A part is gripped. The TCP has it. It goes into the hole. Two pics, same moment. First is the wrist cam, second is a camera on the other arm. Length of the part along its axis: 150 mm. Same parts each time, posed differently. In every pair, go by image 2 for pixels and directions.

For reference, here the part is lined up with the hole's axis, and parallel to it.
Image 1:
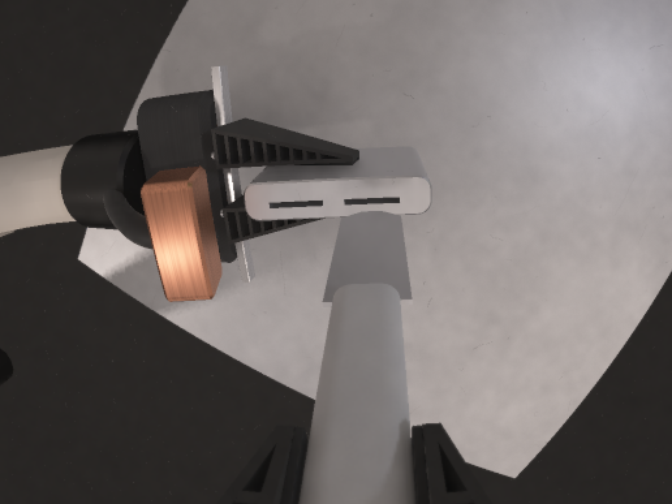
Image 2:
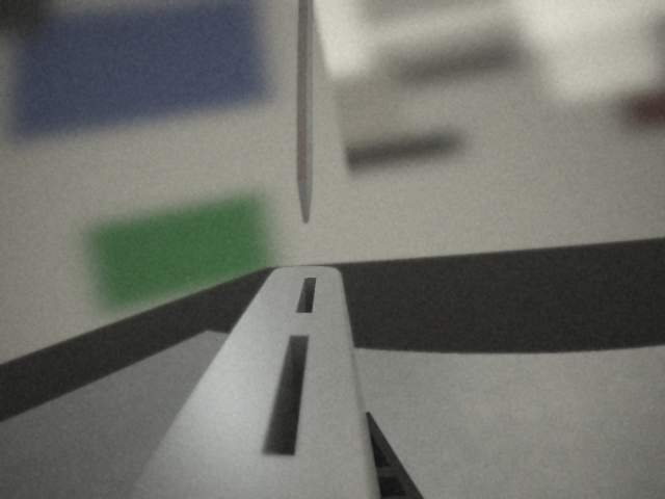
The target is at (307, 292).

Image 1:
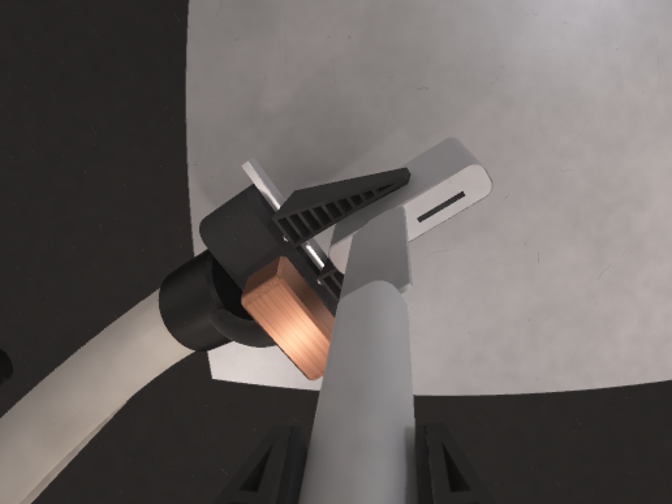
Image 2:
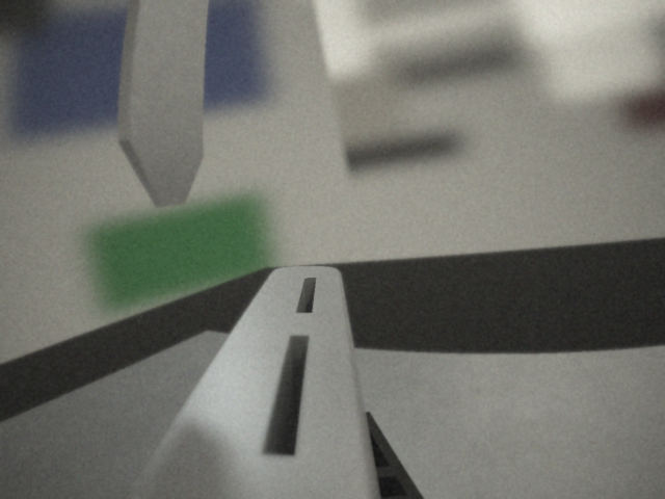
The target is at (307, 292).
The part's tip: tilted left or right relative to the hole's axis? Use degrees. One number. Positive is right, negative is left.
+2

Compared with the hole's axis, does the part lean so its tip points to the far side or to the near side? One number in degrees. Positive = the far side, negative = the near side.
0

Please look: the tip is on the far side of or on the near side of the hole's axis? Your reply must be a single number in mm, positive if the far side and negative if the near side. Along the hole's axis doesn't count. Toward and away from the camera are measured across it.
-18.6

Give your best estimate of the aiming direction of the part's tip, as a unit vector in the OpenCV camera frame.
[0.03, 0.98, 0.17]

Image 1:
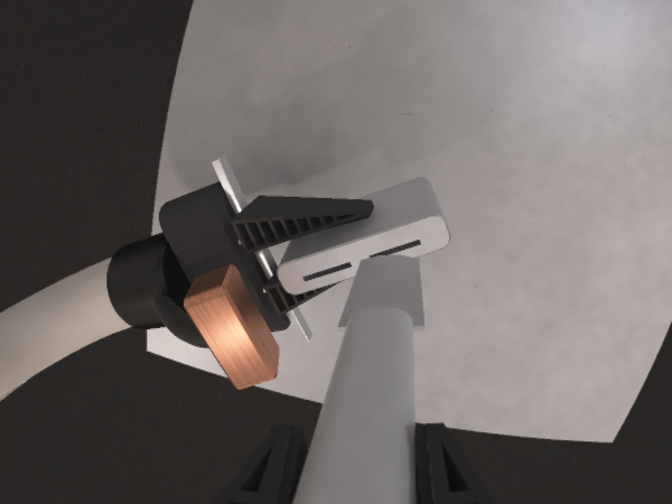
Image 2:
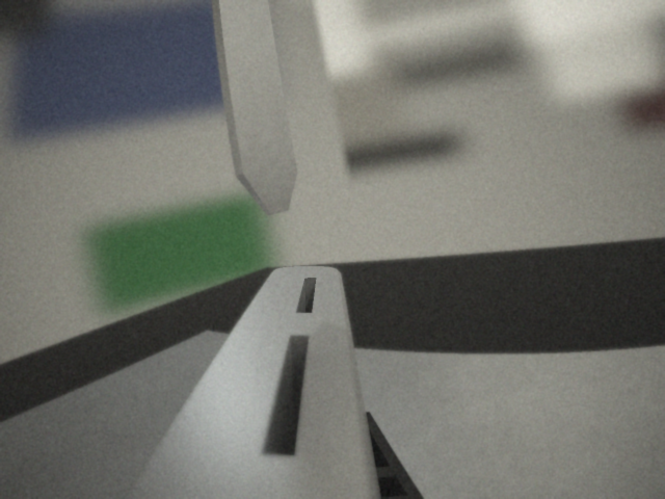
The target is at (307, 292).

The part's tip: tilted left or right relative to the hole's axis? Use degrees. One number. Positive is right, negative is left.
+10

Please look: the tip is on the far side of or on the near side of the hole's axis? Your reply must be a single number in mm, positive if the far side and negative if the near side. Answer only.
-0.1

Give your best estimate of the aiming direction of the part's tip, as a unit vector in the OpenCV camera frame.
[0.18, 0.97, 0.16]

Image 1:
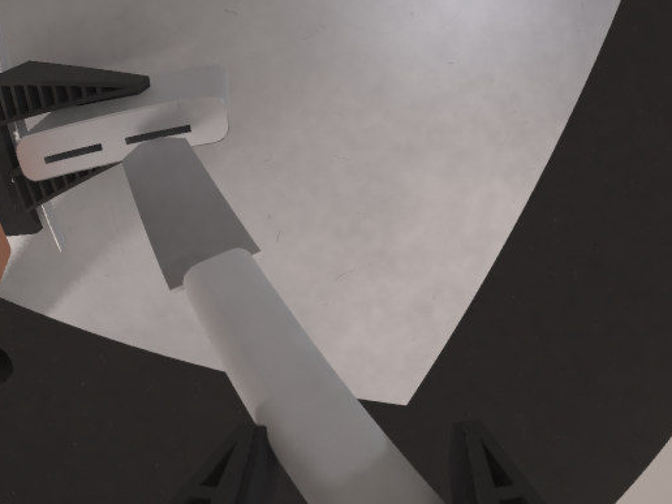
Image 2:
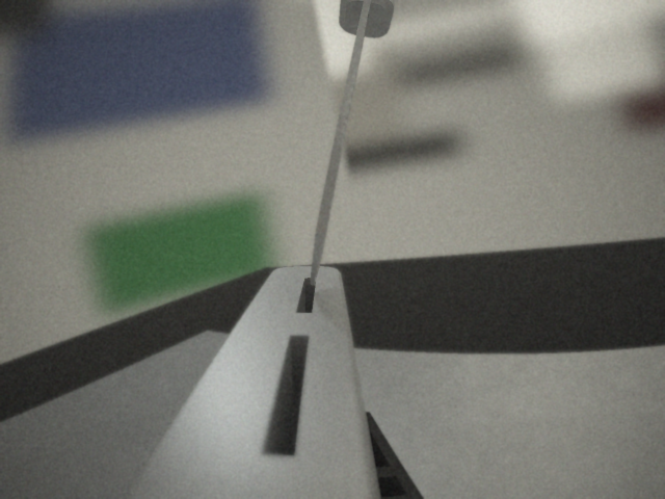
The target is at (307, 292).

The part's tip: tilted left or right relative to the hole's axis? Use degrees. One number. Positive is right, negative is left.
-12

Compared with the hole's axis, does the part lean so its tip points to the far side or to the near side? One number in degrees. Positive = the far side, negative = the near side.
-18

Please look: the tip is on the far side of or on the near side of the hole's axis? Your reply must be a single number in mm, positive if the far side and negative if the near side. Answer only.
-2.9

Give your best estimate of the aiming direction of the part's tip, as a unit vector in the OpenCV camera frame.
[-0.18, 0.97, -0.17]

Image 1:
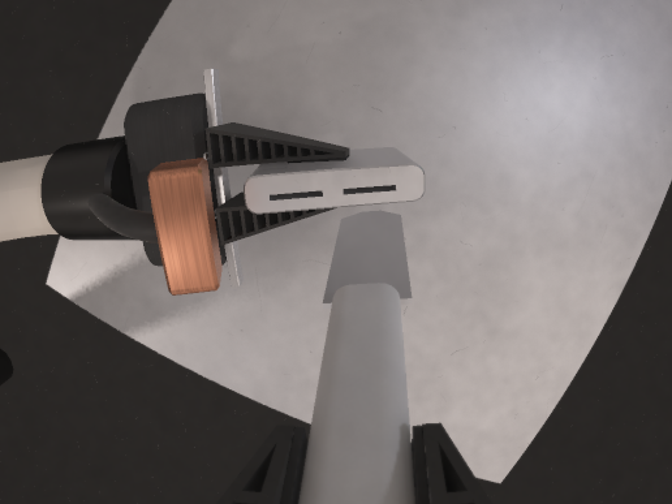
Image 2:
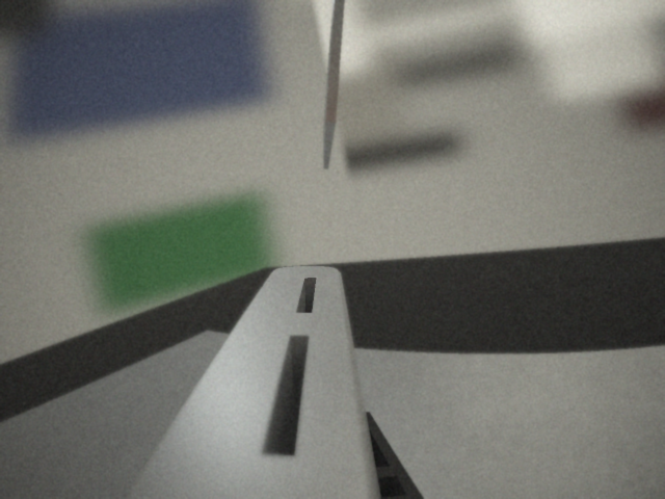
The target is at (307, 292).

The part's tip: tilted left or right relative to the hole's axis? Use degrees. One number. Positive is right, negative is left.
-4

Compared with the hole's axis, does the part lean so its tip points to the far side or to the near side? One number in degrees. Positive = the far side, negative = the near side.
+8

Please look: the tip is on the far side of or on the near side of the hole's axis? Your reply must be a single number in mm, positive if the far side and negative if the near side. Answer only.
-2.3

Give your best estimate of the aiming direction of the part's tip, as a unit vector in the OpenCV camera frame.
[-0.07, 0.96, 0.28]

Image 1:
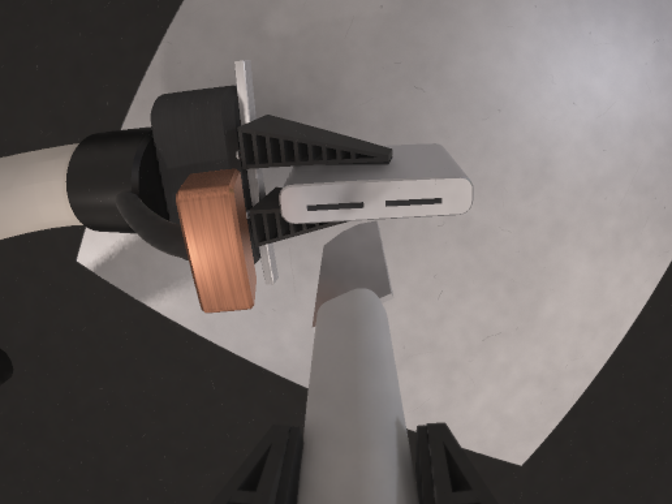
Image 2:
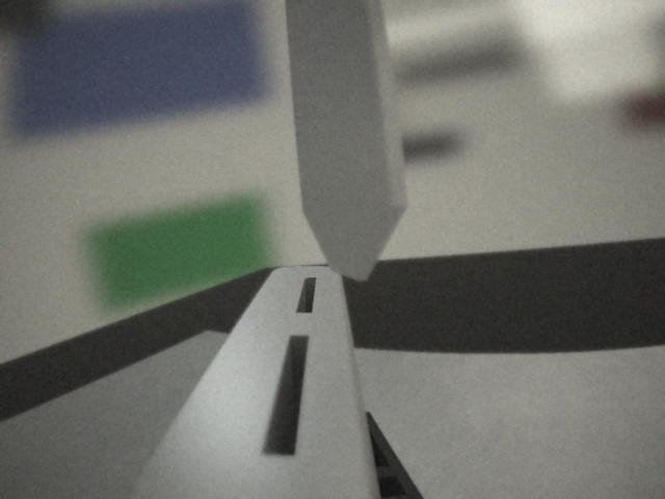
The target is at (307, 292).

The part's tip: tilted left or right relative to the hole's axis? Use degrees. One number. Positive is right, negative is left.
+5

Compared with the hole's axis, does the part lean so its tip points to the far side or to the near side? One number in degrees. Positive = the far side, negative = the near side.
-2

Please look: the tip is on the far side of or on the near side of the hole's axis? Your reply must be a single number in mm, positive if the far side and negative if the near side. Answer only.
-28.8

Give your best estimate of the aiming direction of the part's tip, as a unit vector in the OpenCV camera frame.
[0.09, 0.99, 0.13]
